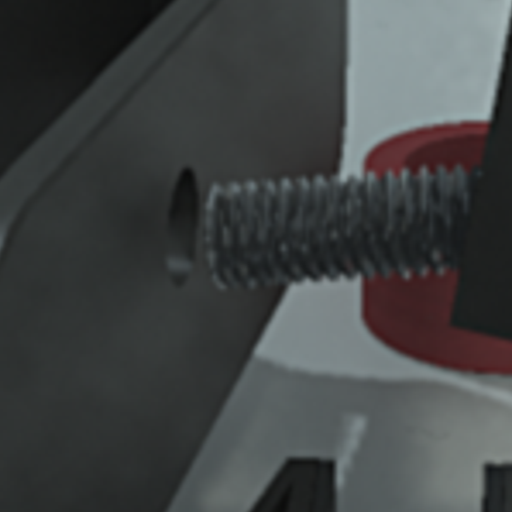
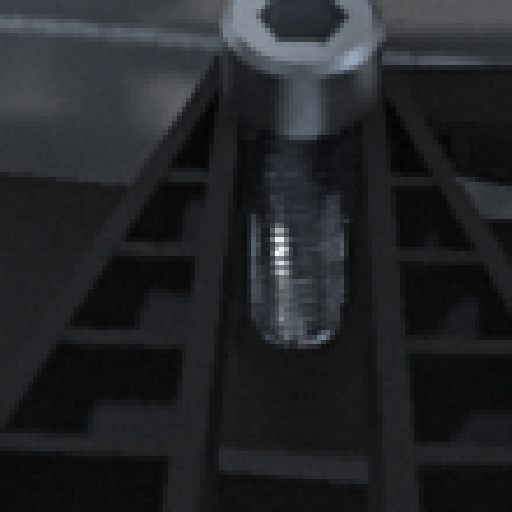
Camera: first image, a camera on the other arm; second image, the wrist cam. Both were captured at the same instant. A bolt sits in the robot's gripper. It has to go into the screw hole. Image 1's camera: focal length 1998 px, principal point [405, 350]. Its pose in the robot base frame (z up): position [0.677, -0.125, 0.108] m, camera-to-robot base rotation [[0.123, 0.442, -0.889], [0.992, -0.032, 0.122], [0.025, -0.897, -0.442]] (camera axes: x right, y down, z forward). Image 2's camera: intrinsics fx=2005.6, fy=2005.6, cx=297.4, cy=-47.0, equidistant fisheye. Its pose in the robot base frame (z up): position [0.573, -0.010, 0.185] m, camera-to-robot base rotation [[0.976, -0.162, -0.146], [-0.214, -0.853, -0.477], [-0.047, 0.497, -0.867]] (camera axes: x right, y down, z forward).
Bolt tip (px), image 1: [216, 237]
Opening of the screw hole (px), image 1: [183, 226]
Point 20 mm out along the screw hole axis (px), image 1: [451, 251]
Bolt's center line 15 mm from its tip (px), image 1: [418, 222]
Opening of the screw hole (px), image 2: [282, 339]
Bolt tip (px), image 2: [295, 316]
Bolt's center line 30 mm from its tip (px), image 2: [301, 61]
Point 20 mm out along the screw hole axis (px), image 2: [300, 158]
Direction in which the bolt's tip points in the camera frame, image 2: [-0.02, 0.78, 0.62]
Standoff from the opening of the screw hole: 2.7 mm
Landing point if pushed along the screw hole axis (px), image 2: [293, 339]
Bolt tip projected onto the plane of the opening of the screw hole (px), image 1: [180, 233]
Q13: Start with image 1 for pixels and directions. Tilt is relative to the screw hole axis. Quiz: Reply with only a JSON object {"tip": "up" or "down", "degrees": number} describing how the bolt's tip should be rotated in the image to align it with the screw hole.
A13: {"tip": "up", "degrees": 9}
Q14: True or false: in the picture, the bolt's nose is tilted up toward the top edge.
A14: False
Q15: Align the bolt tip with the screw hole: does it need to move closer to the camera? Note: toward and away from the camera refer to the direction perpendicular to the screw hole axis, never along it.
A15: No
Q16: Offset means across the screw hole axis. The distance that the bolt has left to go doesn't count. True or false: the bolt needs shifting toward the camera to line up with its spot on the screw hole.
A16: False
